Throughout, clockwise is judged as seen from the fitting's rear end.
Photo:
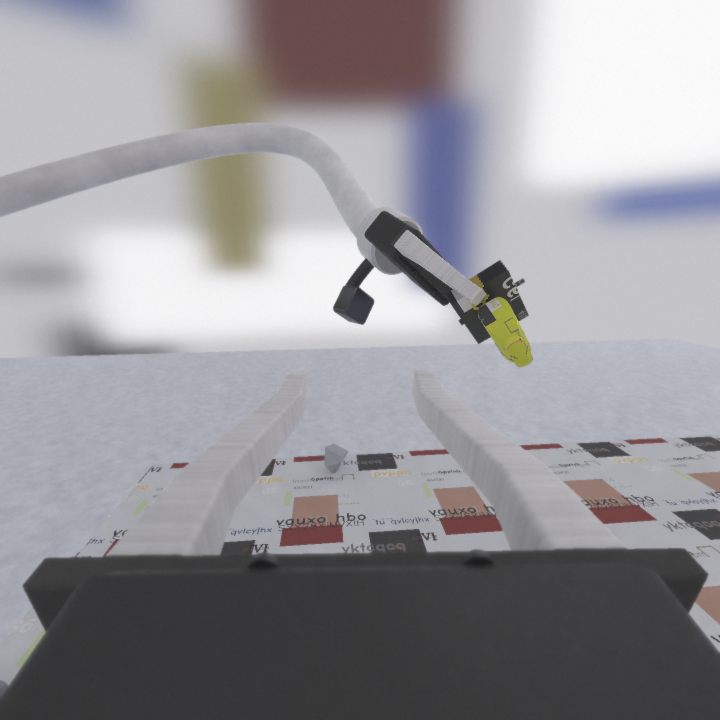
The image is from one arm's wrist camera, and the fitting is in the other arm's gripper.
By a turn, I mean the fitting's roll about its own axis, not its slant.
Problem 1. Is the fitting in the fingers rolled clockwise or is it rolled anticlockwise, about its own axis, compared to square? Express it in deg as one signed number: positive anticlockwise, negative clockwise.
7

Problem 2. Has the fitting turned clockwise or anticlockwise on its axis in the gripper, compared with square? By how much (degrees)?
Anticlockwise, 7°
